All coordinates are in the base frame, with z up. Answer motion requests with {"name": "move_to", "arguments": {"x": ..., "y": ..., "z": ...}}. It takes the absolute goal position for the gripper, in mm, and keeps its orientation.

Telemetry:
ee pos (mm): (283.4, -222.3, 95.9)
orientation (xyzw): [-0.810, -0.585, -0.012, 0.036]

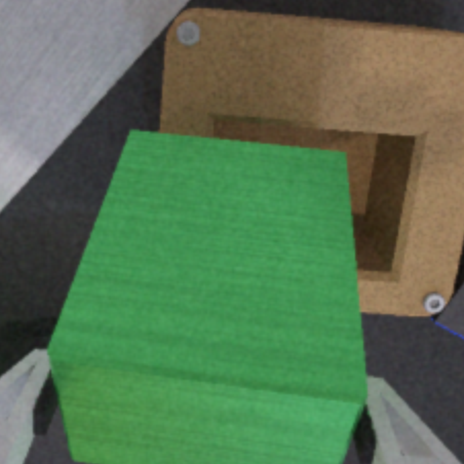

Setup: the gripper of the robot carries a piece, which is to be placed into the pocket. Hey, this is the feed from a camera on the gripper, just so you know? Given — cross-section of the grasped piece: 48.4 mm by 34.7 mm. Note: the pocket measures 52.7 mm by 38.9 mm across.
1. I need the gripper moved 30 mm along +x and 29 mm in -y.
{"name": "move_to", "arguments": {"x": 313.4, "y": -251.3, "z": 95.9}}
